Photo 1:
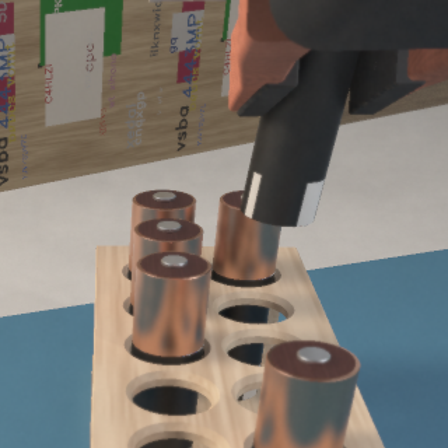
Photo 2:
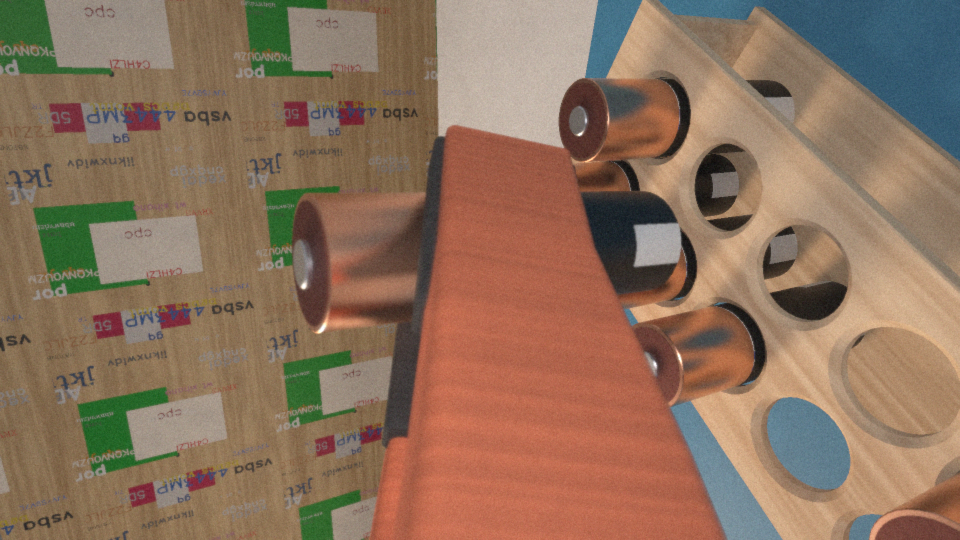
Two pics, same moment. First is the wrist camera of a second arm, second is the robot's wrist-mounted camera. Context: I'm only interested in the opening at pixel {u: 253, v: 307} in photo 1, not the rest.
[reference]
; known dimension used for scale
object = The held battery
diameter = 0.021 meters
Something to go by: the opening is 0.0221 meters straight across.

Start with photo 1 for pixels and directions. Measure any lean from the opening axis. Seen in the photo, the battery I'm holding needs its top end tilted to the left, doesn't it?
Yes
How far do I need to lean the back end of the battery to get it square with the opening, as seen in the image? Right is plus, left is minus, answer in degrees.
-5.5°
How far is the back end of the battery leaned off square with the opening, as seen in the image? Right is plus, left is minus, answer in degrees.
5.5°
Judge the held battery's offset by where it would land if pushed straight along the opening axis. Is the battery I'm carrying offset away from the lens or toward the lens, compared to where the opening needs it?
It's offset toward the lens.
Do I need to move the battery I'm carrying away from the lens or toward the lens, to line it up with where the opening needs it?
I need to move it away from the lens.
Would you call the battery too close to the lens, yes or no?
Yes
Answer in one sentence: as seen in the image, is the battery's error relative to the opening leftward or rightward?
Its error is rightward.
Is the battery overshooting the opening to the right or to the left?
right
